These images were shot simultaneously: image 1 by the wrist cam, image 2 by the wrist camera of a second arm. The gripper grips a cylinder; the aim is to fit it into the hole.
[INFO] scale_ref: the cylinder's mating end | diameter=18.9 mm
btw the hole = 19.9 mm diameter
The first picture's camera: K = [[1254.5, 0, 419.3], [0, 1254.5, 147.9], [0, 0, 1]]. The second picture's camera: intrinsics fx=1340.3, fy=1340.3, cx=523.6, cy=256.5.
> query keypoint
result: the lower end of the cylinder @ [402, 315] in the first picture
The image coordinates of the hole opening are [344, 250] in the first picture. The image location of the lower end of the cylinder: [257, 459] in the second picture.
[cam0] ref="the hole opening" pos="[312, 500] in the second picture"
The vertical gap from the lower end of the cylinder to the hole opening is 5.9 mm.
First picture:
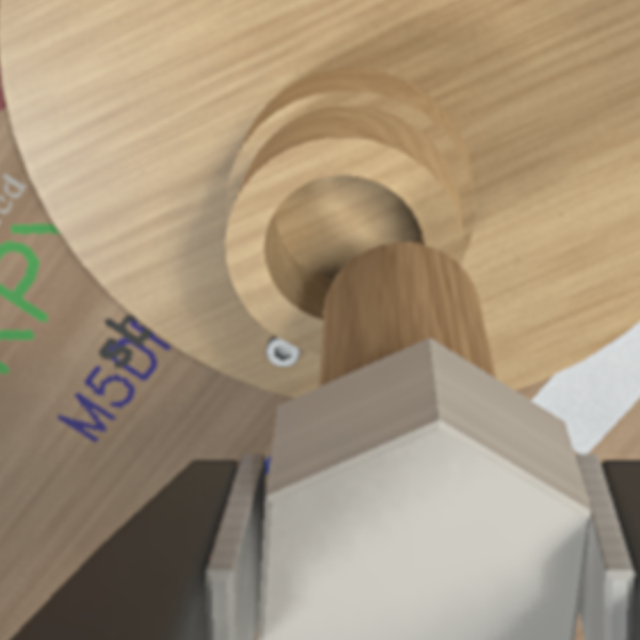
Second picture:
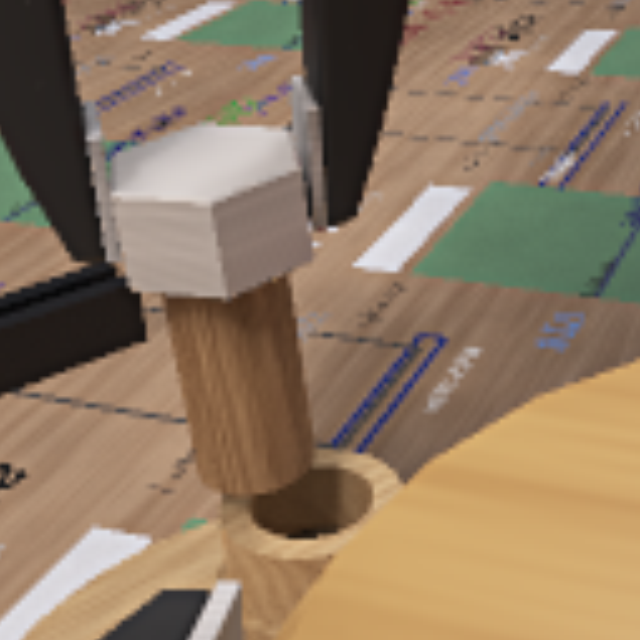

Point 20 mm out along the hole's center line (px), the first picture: [334, 322]
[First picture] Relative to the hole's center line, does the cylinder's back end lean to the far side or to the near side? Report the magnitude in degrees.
1° to the near side
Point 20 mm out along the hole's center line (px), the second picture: [300, 393]
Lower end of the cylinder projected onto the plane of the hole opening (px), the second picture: [260, 490]
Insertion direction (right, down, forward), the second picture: [0.02, 0.90, 0.43]
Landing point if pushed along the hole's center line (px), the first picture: [403, 294]
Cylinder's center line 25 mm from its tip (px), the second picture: [233, 325]
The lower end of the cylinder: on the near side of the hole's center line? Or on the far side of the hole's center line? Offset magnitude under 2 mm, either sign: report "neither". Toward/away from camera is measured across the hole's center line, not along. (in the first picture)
Far side
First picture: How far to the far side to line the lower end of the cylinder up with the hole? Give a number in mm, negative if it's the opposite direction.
-5.2
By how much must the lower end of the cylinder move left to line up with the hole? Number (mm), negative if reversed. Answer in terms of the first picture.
7.7
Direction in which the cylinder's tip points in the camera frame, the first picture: [-0.05, -0.29, 0.95]
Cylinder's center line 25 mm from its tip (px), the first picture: [410, 419]
